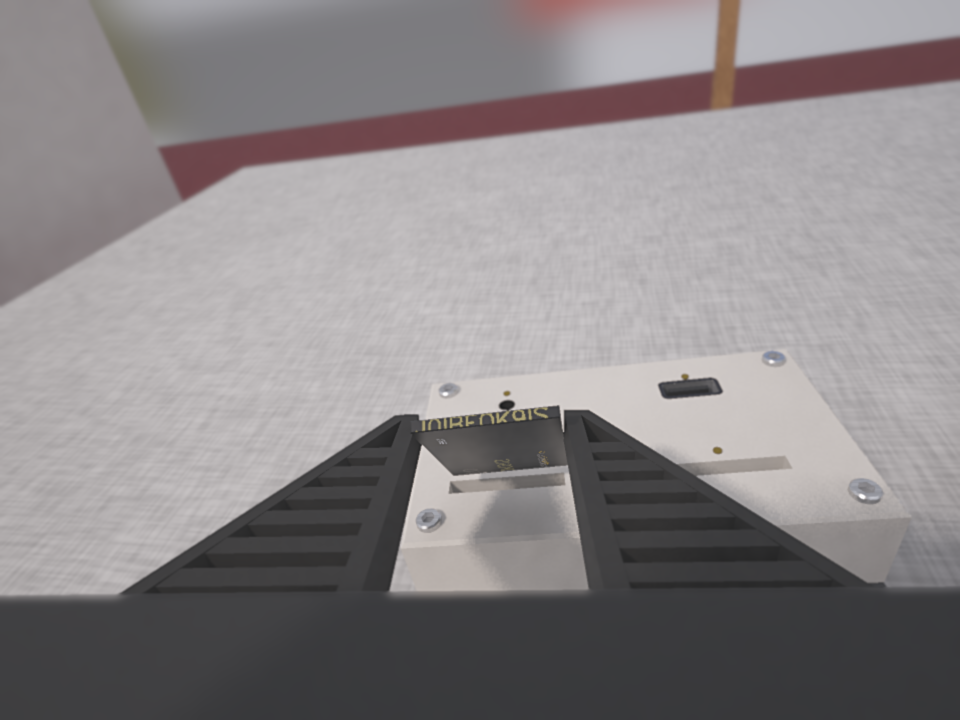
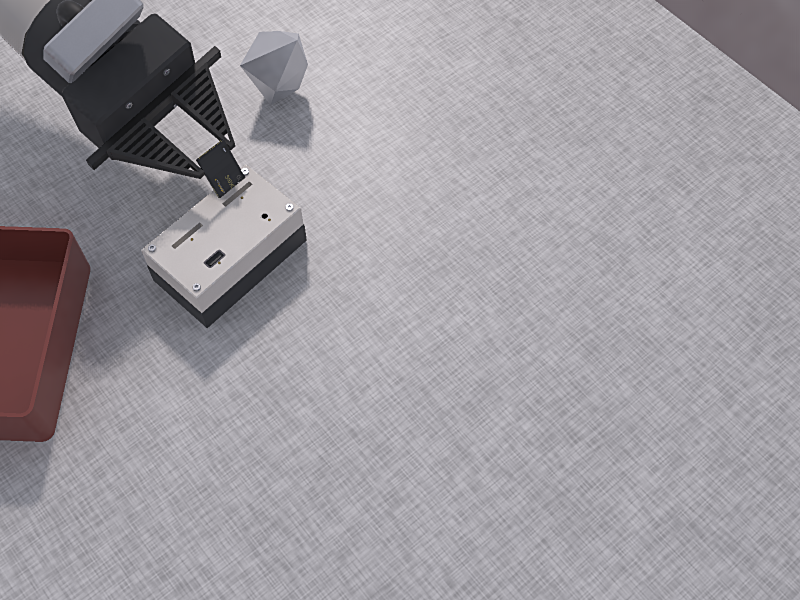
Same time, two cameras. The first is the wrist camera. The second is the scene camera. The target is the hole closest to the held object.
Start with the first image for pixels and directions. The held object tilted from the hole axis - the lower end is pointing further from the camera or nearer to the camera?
further

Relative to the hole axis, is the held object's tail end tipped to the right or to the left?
left

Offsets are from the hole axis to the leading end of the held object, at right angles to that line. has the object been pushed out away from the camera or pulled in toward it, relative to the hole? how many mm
pulled in toward the camera, 2.2 mm

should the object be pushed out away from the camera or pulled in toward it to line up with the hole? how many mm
pushed out away from the camera, 2.2 mm

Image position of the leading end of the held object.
(509, 466)

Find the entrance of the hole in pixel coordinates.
(506, 483)

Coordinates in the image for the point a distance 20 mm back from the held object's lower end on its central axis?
(495, 440)

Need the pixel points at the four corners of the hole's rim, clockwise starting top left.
(449, 481), (564, 472), (565, 485), (448, 494)

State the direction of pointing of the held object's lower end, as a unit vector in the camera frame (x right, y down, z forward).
[0.18, 0.40, 0.90]

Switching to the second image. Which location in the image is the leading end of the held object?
(232, 187)

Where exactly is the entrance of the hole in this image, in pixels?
(237, 194)

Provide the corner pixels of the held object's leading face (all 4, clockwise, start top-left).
(218, 198), (244, 177), (245, 177), (219, 198)

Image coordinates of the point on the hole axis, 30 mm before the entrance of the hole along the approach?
(231, 167)

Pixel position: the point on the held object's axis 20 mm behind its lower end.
(218, 164)

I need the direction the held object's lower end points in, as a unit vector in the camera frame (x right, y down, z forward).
[0.37, 0.72, 0.58]

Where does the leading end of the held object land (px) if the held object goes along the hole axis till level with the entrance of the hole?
(233, 193)

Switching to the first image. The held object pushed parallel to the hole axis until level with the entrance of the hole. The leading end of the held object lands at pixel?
(513, 489)

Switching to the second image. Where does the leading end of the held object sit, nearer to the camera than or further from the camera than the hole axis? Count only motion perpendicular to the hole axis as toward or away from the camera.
further

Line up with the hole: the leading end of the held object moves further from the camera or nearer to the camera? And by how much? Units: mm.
0.8 mm nearer
